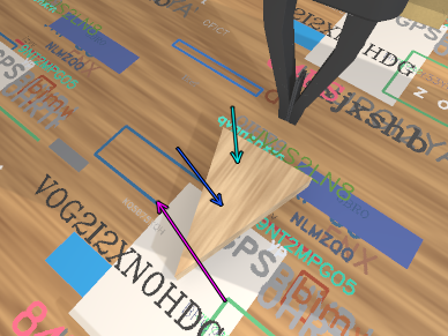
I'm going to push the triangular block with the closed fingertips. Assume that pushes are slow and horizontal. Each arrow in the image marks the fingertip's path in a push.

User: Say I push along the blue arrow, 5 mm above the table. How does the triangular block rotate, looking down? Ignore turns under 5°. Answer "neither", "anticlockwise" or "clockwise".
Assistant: anticlockwise
